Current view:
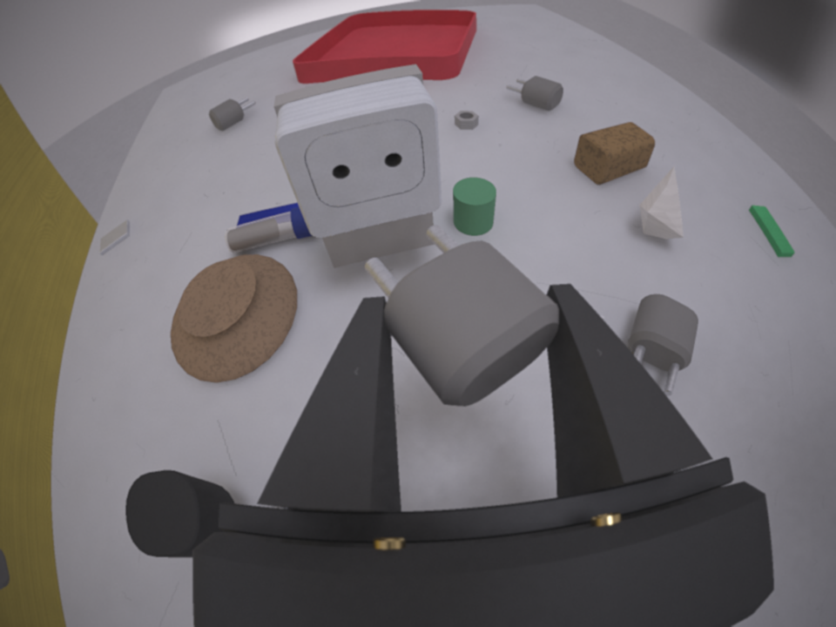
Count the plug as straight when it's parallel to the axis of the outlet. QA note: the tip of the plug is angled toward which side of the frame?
Left
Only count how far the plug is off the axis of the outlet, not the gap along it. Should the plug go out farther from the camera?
Yes
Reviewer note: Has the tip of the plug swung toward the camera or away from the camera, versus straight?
The tip has swung 2° away from the camera.
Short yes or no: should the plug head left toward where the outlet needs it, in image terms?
Yes
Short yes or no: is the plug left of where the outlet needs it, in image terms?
No
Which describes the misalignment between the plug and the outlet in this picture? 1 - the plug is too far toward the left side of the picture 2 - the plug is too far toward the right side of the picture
2
